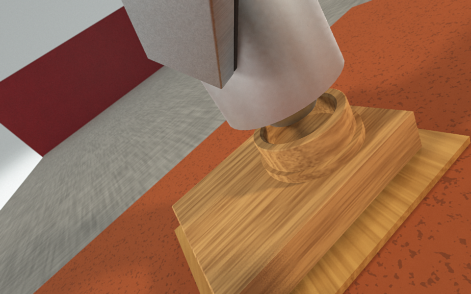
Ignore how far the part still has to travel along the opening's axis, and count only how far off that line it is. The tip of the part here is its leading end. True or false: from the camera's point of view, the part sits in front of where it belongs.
True
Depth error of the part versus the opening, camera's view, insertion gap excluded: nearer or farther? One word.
nearer
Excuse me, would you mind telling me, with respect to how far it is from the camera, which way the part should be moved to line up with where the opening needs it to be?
Farther from the camera
